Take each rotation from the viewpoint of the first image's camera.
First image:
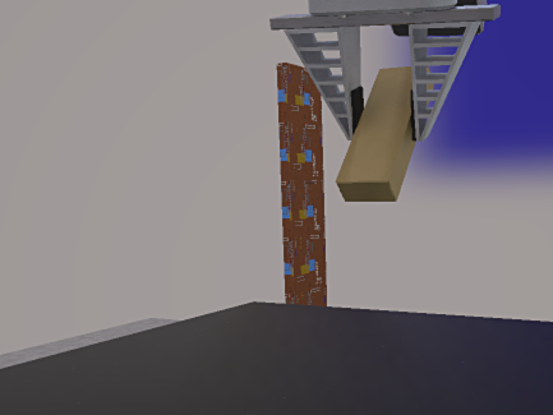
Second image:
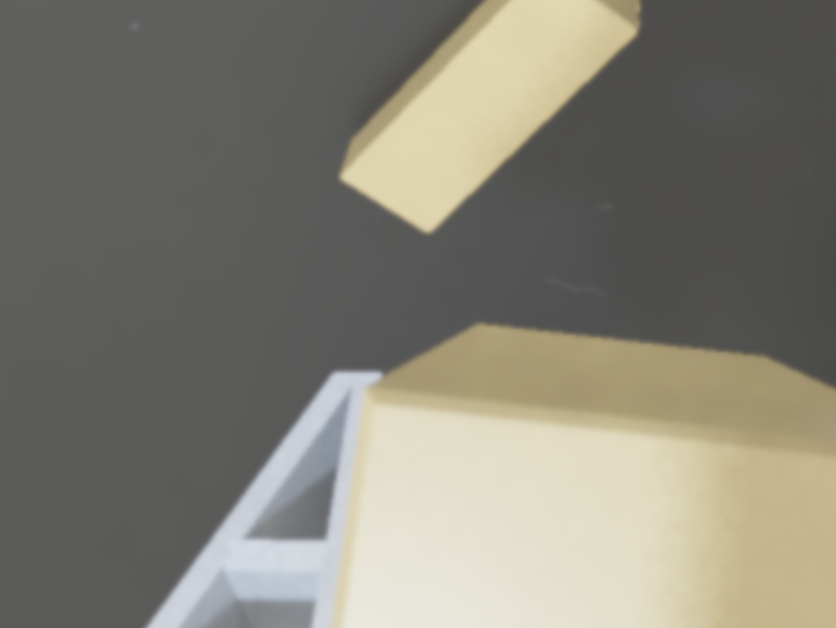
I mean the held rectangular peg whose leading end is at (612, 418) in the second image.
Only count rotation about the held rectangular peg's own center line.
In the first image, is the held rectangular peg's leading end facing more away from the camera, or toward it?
toward

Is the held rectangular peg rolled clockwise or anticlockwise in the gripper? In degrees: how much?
anticlockwise, 6 deg
